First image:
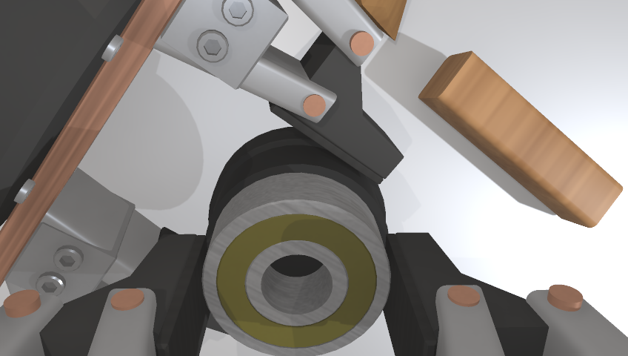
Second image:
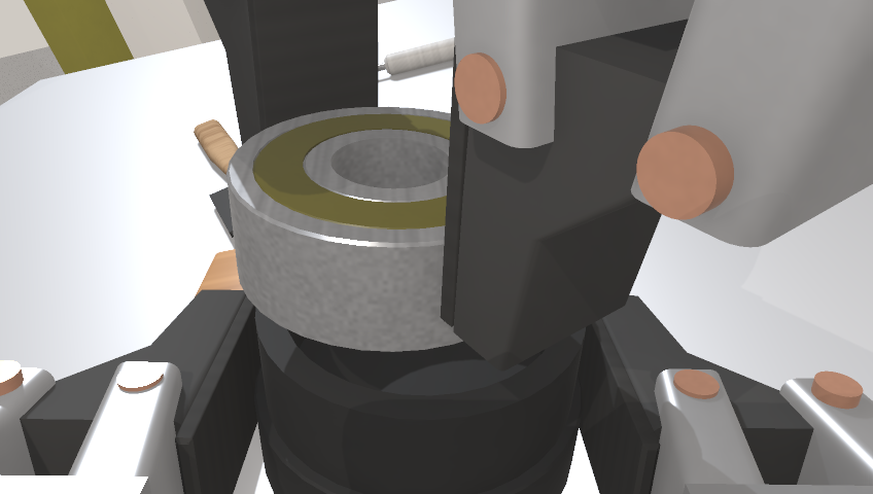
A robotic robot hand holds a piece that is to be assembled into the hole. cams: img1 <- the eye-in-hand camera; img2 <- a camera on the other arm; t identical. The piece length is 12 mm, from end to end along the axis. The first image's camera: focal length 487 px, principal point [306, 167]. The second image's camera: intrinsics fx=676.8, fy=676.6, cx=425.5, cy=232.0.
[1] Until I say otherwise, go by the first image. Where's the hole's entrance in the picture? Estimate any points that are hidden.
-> [297, 250]
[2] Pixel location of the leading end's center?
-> [296, 250]
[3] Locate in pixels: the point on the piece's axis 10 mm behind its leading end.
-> [296, 278]
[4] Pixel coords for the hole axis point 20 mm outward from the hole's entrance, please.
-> [298, 304]
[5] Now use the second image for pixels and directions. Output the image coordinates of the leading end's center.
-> [389, 254]
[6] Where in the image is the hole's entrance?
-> [421, 296]
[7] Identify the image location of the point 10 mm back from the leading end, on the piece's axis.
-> [391, 178]
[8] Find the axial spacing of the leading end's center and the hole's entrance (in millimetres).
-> 8.6 mm
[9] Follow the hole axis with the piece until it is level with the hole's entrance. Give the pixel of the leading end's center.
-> [389, 312]
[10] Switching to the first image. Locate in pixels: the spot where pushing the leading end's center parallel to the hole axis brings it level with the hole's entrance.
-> [296, 230]
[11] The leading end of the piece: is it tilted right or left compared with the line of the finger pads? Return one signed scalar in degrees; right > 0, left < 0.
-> 0
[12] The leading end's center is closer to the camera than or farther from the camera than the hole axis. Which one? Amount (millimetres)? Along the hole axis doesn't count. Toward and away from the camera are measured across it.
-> closer, 5.2 mm
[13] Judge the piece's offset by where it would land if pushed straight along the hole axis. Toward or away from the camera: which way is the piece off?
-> Toward the camera
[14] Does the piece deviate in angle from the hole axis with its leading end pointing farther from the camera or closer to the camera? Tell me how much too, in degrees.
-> closer, 2°
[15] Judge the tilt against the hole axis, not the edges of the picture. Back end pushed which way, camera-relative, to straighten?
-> Toward the camera.
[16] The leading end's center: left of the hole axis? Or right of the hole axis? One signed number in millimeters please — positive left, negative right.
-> 0.3
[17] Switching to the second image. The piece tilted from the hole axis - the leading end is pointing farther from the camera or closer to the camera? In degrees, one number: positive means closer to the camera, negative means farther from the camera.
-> 1
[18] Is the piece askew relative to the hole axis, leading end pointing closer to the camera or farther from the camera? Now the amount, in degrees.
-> closer, 1°
